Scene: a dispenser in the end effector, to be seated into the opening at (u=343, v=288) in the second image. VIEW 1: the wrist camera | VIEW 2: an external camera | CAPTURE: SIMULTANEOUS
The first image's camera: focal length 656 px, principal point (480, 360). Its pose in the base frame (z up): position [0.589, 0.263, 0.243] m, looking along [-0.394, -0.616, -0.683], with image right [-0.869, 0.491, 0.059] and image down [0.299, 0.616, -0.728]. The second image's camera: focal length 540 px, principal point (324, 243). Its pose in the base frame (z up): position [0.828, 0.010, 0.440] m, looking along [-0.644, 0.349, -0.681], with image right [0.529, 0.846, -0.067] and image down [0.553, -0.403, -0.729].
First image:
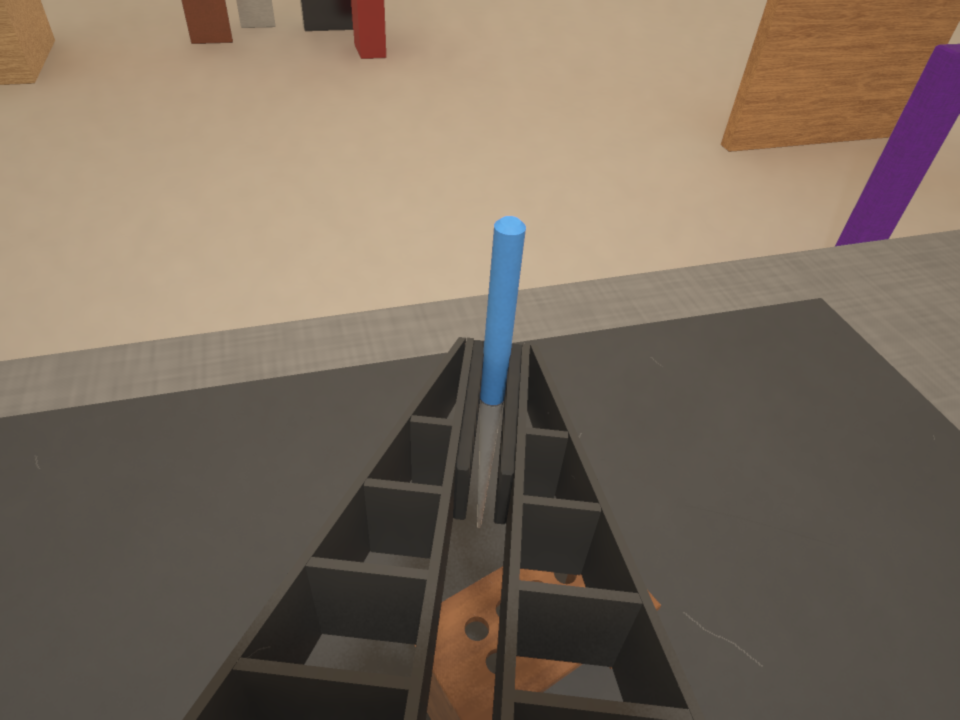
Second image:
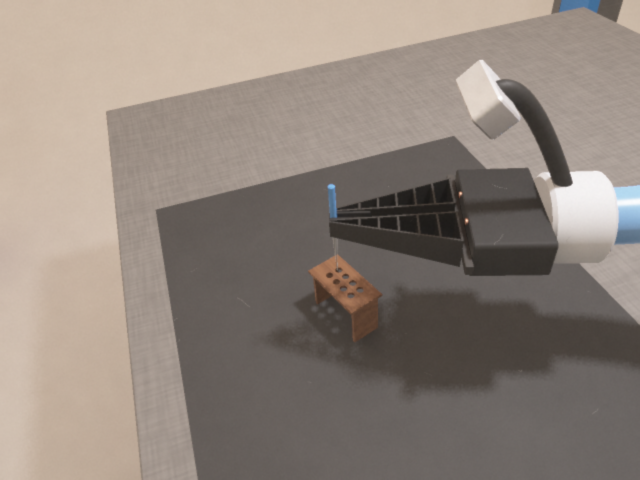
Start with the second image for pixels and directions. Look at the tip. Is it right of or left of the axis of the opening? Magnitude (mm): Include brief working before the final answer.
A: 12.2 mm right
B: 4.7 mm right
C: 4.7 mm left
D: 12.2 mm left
Tip at (337, 270), opening at (343, 288)
Gap along the axis ≈ 37.4 mm
Pushed straight in, it lands at (339, 297)
Its miss has a component of 4.9 px left
Scale that way ≈ 1.04 px/mm
Offset = 4.9 / 1.04 = 4.7 mm
Final answer: C
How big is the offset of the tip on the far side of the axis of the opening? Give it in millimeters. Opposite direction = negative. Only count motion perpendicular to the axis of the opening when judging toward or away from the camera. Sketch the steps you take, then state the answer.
The second image: tip at (337, 270), opening at (343, 288)
The first image: tip at (478, 526), opening at (507, 609)
Let g be the gap along the axis, d the offset away from the second image's camera, and s the offset to the right in the second image
s ≈ -4.7 mm
In the second image it looks 16.9 mm out along the axis: 0.67 g + 0.74 d = 16.9
In the first image it looks -11.8 mm across the axis (right is positive): 0.98 d + 0.19 s = -11.8
Solving: g = 37.5 mm, d = -11.1 mm
Final answer: -11.1
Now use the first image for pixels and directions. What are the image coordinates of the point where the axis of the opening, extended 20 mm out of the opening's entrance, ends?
(513, 576)
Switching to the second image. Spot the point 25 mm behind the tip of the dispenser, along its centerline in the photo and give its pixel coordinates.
(335, 250)
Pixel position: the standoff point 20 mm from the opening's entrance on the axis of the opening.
(342, 274)
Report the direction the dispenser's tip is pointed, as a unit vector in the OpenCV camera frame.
[0.07, 0.73, 0.68]
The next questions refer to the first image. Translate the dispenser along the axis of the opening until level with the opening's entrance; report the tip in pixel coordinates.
(472, 593)
